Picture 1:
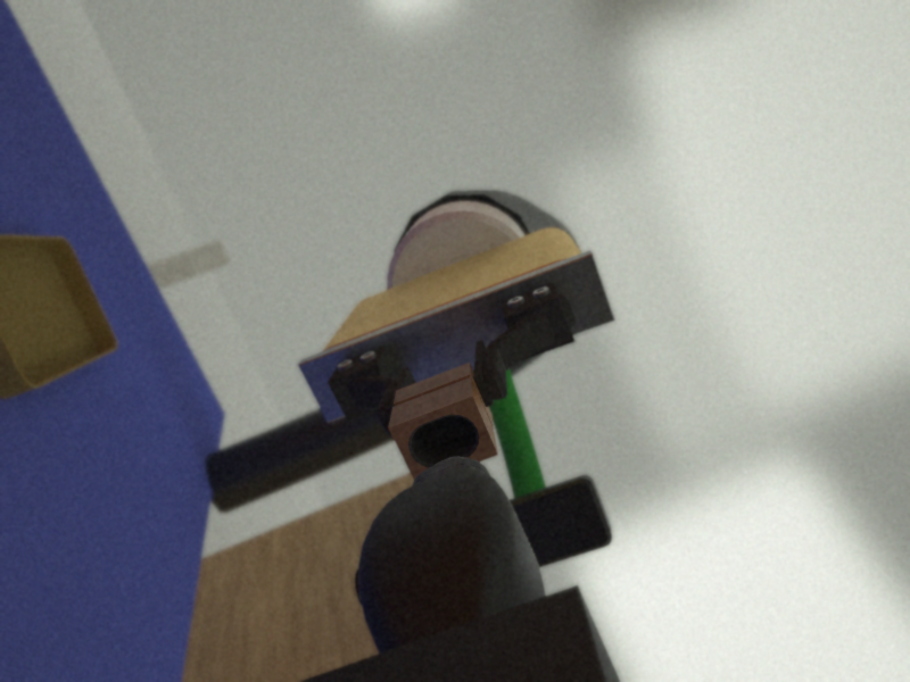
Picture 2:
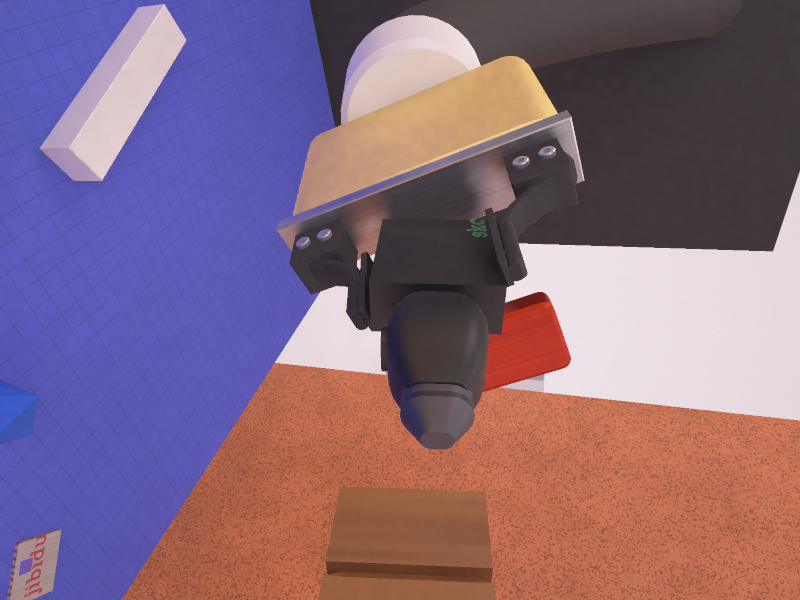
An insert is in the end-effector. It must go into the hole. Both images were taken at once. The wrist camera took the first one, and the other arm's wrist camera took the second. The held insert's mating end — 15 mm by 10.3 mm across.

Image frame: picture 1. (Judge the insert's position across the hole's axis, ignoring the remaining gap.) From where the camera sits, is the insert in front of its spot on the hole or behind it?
in front
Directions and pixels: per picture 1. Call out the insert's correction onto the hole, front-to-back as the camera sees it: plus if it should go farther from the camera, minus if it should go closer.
+6.3 mm
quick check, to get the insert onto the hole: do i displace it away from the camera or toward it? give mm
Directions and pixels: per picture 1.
away from the camera, 6.3 mm
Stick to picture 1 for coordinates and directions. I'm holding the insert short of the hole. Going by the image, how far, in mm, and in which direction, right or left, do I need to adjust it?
1.5 mm, left
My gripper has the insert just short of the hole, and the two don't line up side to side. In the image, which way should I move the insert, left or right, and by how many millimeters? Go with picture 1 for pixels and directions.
Left, 1.5 mm
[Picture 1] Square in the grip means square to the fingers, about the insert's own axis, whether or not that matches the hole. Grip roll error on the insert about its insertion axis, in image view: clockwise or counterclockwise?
counterclockwise
